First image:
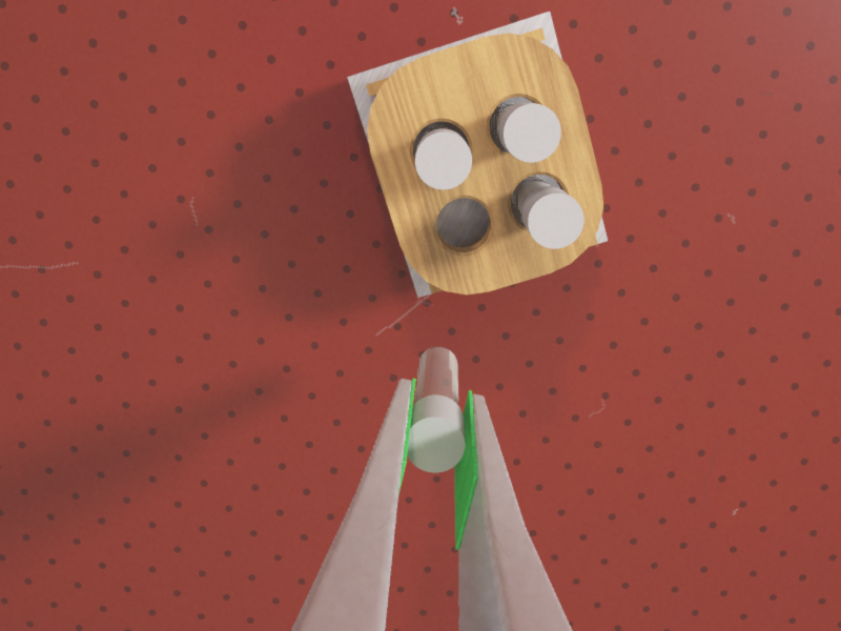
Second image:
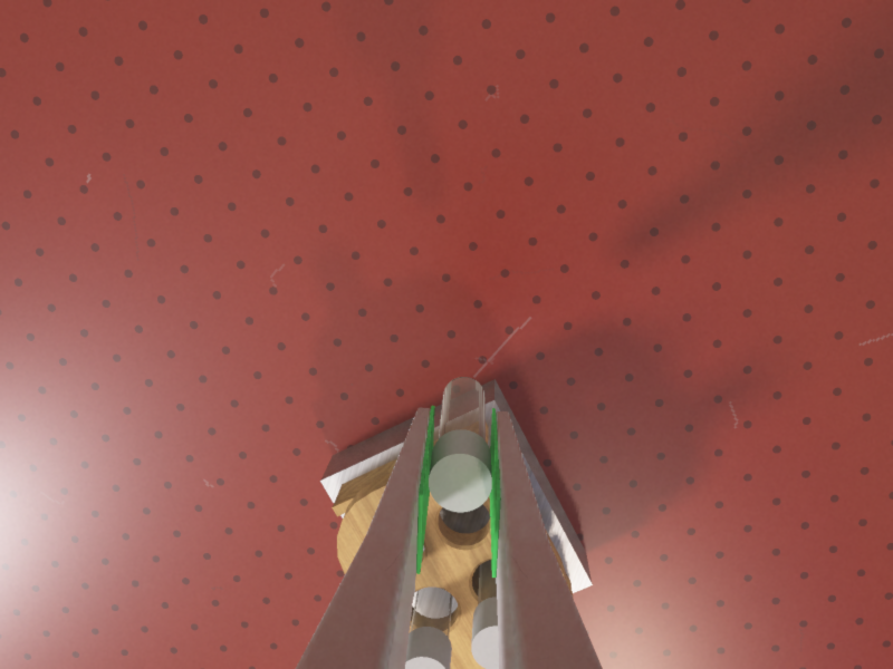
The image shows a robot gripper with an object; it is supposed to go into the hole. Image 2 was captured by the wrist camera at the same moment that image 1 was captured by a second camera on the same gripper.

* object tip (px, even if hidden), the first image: (438, 364)
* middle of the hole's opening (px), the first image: (463, 225)
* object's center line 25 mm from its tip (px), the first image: (436, 398)
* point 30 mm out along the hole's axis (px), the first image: (469, 248)
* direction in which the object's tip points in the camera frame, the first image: [0.03, -0.26, 0.96]
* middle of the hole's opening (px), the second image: (464, 523)
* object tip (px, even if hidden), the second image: (464, 395)
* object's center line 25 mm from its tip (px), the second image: (462, 432)
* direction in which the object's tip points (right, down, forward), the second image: [0.03, -0.26, 0.96]
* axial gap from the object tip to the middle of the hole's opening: 3.1 mm
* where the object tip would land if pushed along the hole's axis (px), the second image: (464, 391)
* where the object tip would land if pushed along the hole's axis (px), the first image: (437, 360)

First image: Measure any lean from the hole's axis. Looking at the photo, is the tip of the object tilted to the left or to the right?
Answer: To the right.

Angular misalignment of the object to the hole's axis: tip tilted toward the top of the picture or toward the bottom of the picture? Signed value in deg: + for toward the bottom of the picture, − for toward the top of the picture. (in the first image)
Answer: 0

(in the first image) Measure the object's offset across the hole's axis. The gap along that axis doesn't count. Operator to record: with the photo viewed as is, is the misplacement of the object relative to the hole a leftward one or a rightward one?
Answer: Leftward

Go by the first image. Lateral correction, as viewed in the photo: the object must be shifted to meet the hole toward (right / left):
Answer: Right

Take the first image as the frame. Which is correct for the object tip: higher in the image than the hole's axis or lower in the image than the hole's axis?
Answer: lower
